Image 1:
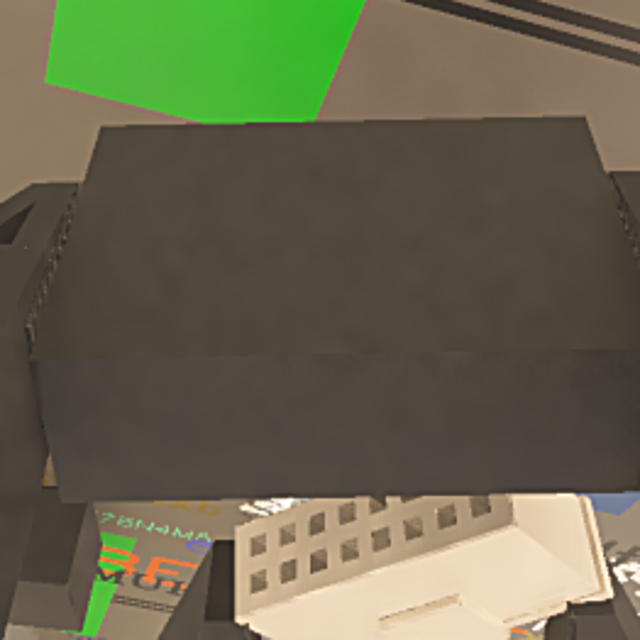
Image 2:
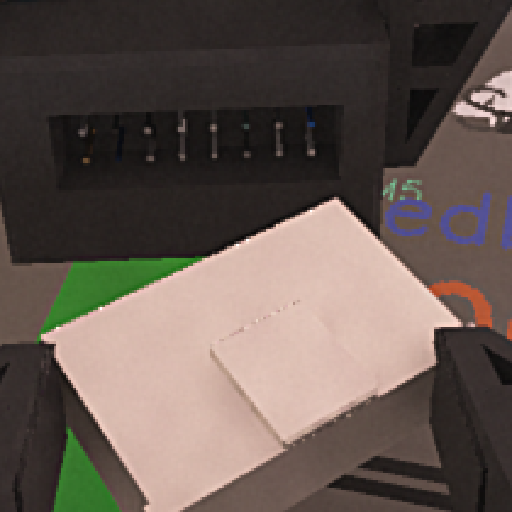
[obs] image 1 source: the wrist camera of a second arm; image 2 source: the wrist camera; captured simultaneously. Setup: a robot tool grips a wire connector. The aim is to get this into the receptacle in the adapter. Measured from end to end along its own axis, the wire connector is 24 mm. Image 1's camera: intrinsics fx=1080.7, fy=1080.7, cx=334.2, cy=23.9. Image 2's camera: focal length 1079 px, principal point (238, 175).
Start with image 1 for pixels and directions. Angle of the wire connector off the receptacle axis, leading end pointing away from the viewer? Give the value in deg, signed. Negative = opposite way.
-13
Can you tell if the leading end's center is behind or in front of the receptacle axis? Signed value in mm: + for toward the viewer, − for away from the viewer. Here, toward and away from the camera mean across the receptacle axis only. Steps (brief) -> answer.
Image 1: leading end at (363, 525), receptacle at (361, 388)
Image 2: leading end at (197, 293), receptacle at (197, 148)
Let g be the gap along the axis, d the offset away from image 1's camera, and s the offset to the right in image 1
s ≈ 0.1 mm
In image 1 it looks 14.8 mm out along the axis: 0.66 g - 0.76 d = 14.8
In image 2 it looks 15.9 mm out along the axis: 0.53 g + 0.85 d - 0.08 s = 15.9
Solving: g = 25.6 mm, d = 2.8 mm
=> -2.8
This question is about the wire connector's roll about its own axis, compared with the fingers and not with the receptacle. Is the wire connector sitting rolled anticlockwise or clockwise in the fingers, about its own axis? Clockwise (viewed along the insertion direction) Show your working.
Across its leading end, its midline runs from (359, 479) to (367, 575)
Square in the fingers, that would run from (362, 478) to (365, 576)
So it's rolled about 4° clockwise
=> clockwise
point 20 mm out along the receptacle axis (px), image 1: (362, 515)
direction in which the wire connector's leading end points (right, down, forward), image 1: [-0.54, -0.61, -0.58]
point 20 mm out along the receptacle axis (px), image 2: (195, 242)
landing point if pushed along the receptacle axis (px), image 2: (199, 166)
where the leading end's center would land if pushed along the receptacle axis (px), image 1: (361, 366)
